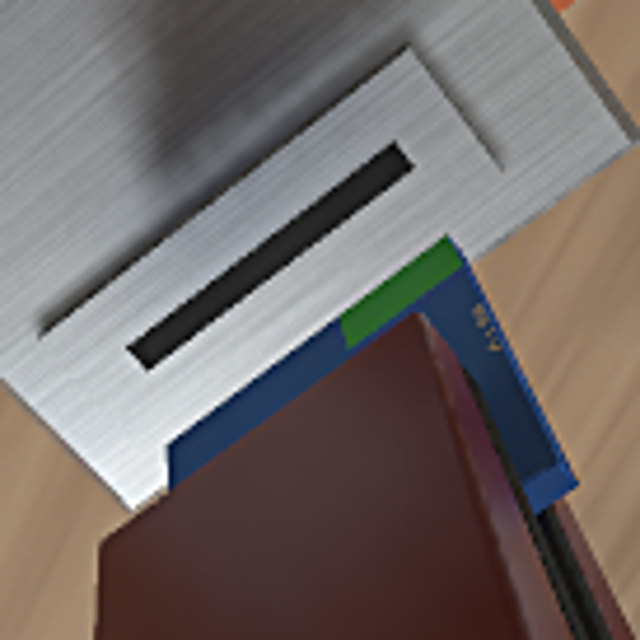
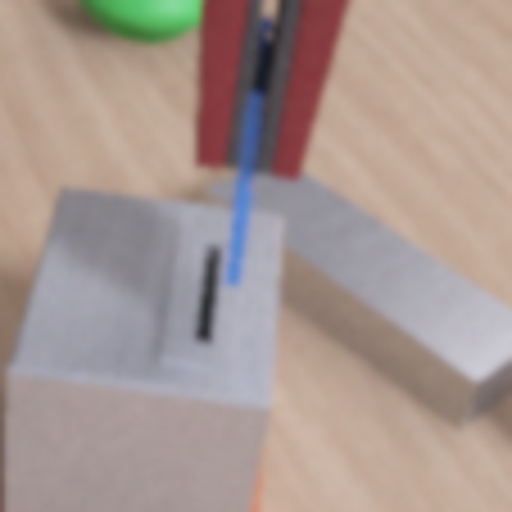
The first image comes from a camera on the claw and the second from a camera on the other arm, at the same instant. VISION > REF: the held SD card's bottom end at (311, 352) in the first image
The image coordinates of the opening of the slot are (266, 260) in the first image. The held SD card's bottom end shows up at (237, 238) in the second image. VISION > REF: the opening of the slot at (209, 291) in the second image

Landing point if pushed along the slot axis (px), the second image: (228, 293)
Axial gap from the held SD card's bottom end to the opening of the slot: 0.0108 m
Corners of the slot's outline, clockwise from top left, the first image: (124, 347), (394, 140), (415, 168), (147, 372)
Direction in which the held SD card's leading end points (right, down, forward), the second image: [-0.09, 0.74, 0.67]
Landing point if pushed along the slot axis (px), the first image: (294, 287)
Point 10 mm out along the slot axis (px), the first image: (281, 318)
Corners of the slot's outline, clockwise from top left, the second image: (206, 244), (222, 246), (211, 344), (194, 341)
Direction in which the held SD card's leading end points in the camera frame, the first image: [-0.05, -0.51, 0.86]
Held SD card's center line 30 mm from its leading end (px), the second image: (259, 65)
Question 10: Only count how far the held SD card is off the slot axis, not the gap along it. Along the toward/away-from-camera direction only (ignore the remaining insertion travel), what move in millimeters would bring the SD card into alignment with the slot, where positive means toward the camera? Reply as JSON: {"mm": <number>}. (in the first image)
{"mm": 2.6}
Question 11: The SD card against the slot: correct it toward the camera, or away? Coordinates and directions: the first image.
toward the camera
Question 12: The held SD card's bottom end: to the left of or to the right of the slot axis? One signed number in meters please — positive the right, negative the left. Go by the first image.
0.0014
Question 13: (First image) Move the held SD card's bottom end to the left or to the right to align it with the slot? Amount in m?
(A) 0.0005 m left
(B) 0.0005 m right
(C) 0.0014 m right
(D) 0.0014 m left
D
